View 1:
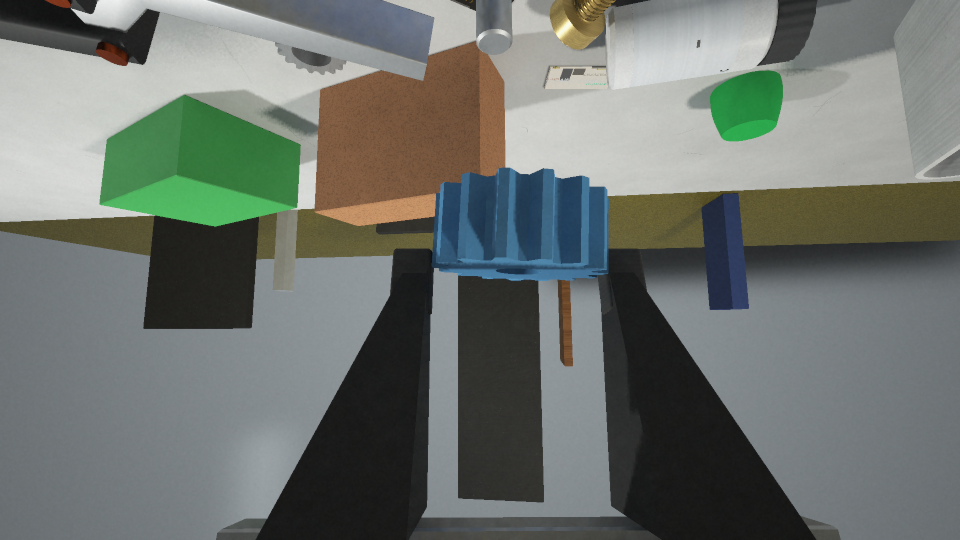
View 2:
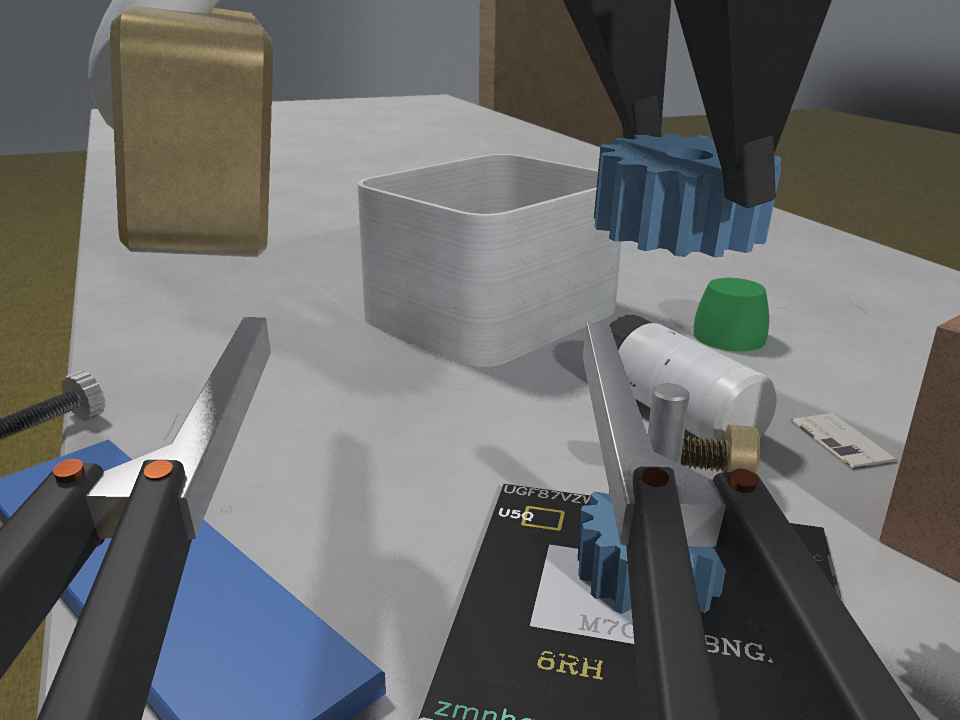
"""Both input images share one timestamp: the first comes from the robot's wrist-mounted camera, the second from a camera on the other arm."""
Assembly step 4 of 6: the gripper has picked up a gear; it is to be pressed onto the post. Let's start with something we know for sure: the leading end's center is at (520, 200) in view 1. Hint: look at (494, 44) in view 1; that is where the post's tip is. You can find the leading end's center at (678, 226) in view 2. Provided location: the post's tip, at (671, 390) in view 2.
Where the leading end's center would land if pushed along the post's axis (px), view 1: (517, 44)
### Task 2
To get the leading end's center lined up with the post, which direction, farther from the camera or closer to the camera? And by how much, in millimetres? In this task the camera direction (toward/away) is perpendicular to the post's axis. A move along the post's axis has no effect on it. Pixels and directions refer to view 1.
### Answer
0.5 mm closer
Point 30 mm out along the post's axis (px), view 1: (495, 150)
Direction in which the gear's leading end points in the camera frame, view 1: [0.05, -0.99, 0.13]
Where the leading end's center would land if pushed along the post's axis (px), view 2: (660, 380)
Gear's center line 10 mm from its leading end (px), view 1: (519, 238)
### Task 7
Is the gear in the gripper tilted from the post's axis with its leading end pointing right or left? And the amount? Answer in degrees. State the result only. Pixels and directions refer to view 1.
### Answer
3 degrees right
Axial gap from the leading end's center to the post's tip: 43.3 mm
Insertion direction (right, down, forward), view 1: [-0.01, -0.99, 0.12]
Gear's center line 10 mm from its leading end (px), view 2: (684, 188)
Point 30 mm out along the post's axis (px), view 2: (684, 284)
